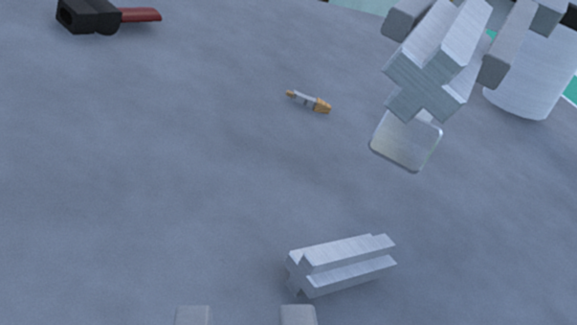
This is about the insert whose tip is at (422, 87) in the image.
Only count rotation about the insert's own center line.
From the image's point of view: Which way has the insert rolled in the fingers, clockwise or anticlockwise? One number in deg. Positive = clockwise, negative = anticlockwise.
+15
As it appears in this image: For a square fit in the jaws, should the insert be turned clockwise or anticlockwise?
Anticlockwise
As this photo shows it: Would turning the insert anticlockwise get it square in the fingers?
Yes
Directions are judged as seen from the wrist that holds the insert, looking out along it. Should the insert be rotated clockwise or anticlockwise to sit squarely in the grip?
Clockwise
